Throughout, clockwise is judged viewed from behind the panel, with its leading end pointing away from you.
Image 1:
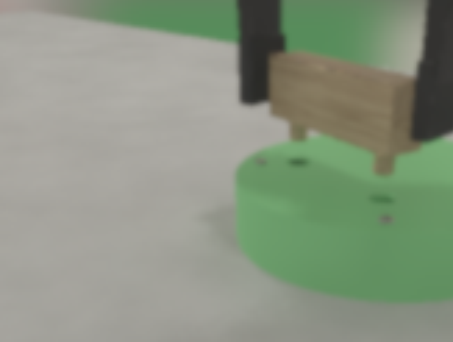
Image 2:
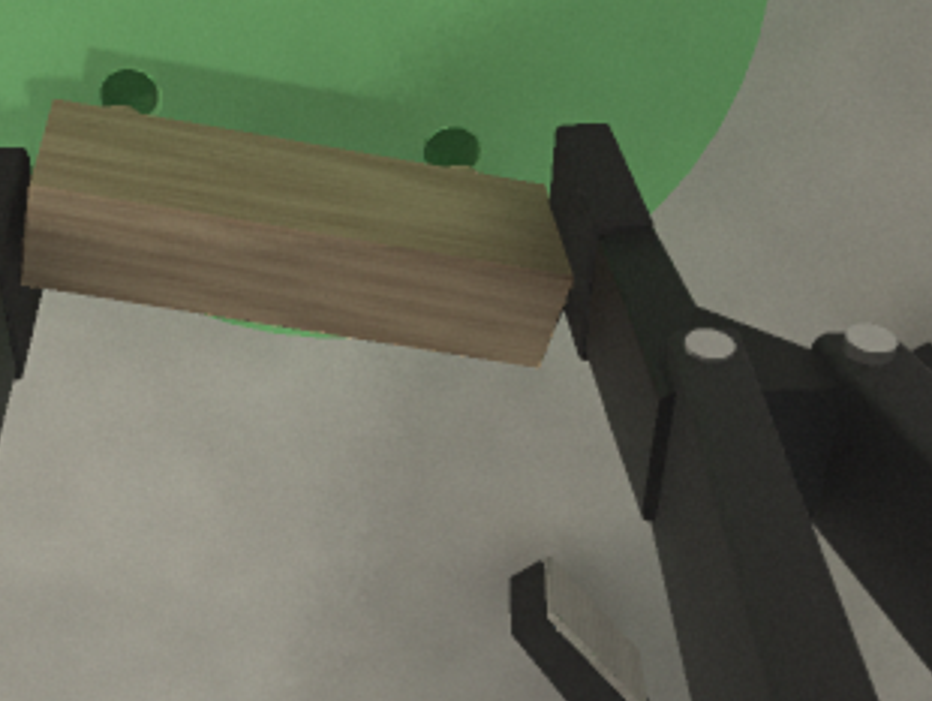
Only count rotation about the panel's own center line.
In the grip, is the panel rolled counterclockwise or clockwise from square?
Clockwise
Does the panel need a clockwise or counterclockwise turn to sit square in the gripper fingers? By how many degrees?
14° counterclockwise
